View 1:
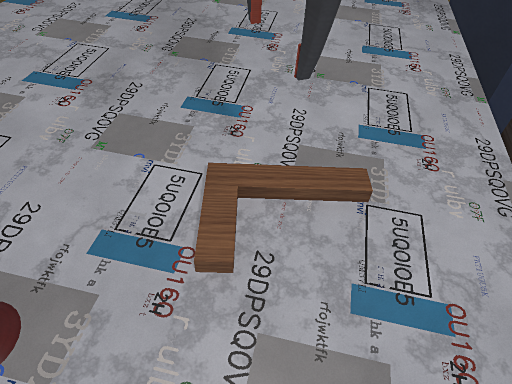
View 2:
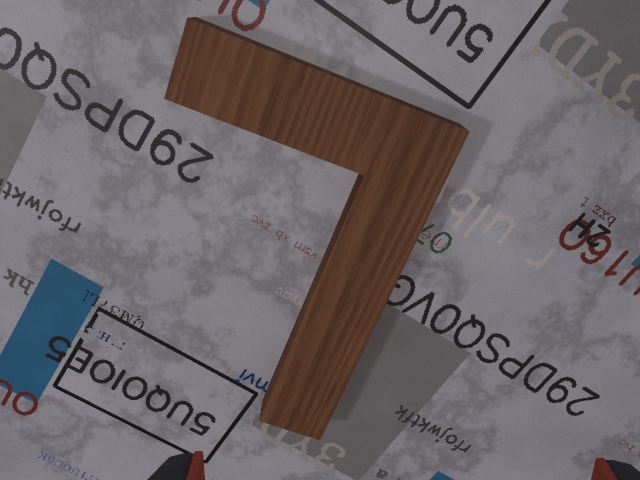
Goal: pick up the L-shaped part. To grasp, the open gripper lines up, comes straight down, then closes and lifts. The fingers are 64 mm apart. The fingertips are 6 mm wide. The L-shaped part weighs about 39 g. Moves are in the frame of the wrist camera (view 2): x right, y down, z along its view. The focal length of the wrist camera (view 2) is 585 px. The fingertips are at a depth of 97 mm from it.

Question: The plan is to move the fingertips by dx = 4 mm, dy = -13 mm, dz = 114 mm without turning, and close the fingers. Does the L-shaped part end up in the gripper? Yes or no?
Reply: Yes

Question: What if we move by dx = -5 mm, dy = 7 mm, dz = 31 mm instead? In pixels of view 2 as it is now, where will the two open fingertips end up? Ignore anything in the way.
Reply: (207, 444) and (501, 449)
